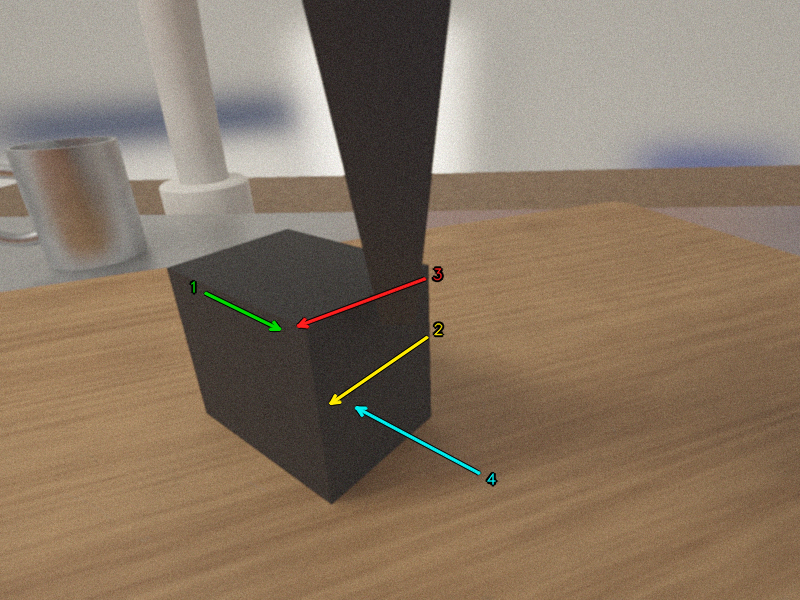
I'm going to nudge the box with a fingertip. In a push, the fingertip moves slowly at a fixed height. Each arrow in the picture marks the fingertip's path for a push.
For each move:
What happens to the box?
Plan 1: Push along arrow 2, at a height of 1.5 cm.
It slides, and turns clockwise by about 50° (seen from above).
